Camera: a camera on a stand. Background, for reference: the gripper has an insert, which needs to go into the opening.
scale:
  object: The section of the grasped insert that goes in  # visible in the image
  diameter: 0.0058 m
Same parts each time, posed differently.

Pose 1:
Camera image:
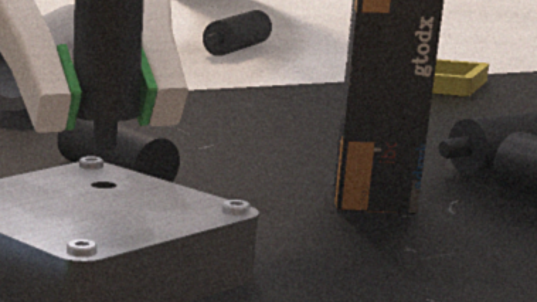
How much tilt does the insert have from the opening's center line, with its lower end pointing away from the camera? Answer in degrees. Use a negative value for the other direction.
0
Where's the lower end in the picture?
[104, 148]
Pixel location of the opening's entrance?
[103, 185]
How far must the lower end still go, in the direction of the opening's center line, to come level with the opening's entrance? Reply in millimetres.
9.3 mm

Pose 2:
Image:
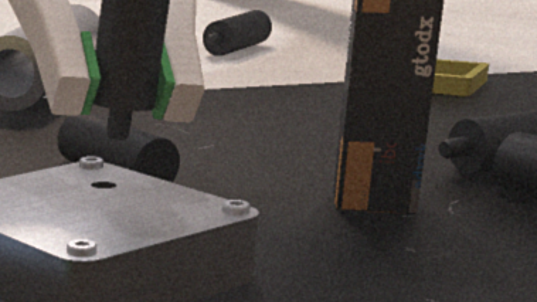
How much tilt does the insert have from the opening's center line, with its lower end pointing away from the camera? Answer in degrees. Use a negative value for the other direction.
-2
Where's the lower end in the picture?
[117, 137]
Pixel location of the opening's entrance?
[103, 185]
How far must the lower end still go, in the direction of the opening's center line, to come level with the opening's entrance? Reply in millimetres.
10.6 mm

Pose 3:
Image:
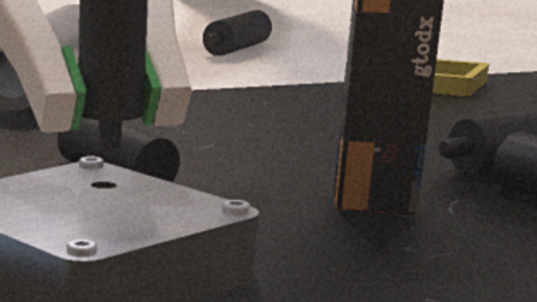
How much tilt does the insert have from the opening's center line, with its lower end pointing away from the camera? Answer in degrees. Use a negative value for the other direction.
0
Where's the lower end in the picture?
[109, 147]
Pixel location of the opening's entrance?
[103, 185]
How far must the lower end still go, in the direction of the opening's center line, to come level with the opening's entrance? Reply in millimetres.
8.7 mm

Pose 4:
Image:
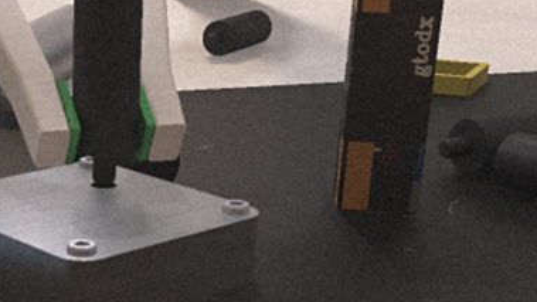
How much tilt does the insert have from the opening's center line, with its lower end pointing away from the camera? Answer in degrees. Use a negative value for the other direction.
0
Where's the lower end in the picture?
[103, 182]
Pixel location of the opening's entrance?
[103, 185]
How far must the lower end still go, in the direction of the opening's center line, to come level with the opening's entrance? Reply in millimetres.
0.6 mm
